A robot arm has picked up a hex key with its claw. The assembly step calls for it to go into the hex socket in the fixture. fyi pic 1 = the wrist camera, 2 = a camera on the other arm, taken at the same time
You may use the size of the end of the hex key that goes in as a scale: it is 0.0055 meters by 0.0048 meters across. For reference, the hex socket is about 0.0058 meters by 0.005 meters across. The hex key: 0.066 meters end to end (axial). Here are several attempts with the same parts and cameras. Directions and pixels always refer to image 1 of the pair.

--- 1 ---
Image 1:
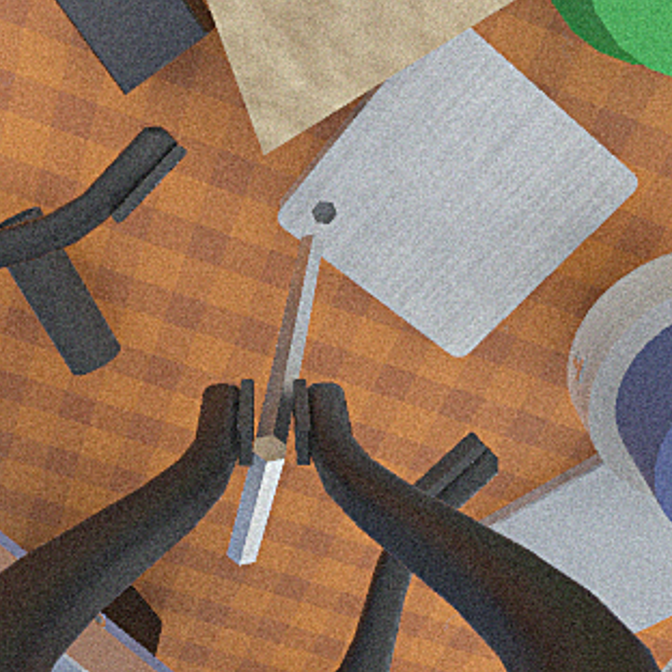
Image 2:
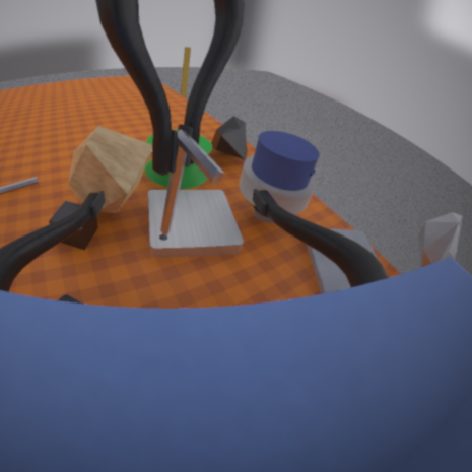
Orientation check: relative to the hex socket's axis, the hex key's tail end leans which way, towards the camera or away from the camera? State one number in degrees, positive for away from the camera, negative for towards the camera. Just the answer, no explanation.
10
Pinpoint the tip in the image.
(311, 244)
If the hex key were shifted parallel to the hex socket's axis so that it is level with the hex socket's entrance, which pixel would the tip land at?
(311, 228)
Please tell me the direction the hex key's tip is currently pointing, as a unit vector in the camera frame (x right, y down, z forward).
[0.14, -0.60, 0.79]
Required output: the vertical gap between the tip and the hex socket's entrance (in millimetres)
9.8 mm

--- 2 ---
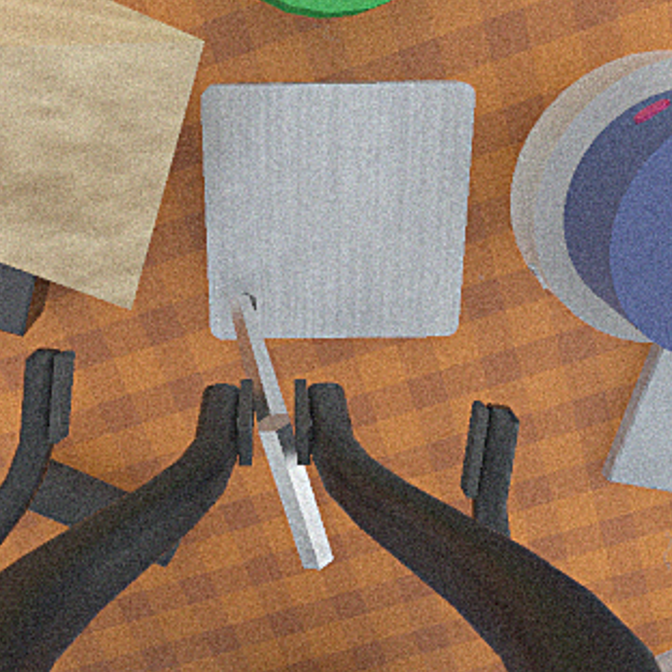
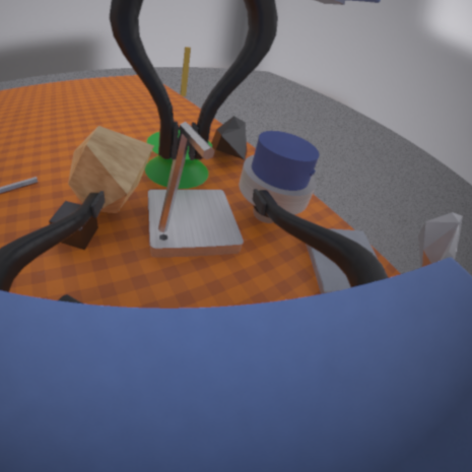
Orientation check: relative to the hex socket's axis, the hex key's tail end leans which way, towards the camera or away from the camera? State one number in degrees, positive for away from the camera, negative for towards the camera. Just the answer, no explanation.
-1
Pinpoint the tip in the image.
(240, 304)
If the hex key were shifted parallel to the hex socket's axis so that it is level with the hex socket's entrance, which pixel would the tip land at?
(241, 297)
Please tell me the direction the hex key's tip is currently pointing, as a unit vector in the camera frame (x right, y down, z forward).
[-0.13, -0.34, 0.93]
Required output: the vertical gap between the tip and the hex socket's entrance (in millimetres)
4.6 mm

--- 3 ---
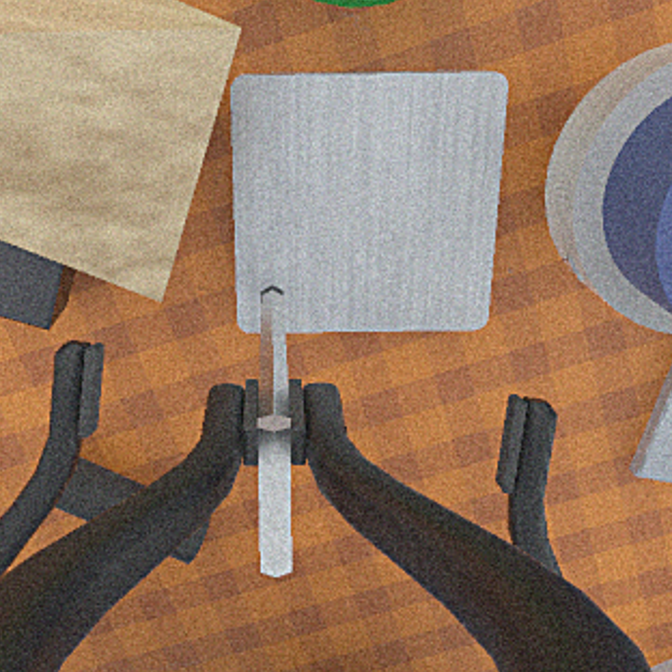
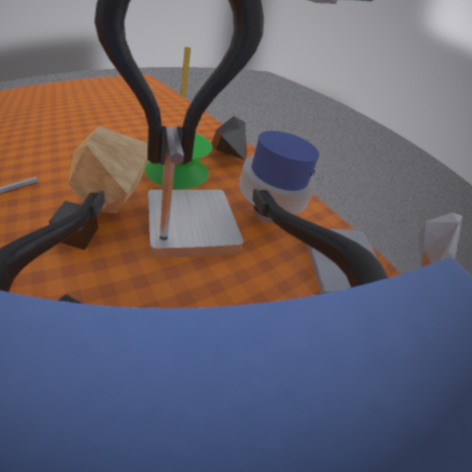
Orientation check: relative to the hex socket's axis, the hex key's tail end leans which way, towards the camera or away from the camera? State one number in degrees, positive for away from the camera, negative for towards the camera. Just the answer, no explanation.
0
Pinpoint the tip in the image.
(272, 301)
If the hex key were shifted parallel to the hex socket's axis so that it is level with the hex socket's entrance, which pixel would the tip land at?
(272, 297)
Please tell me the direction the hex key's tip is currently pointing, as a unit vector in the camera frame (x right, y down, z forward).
[-0.01, -0.36, 0.93]
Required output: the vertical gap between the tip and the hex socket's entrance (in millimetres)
2.7 mm
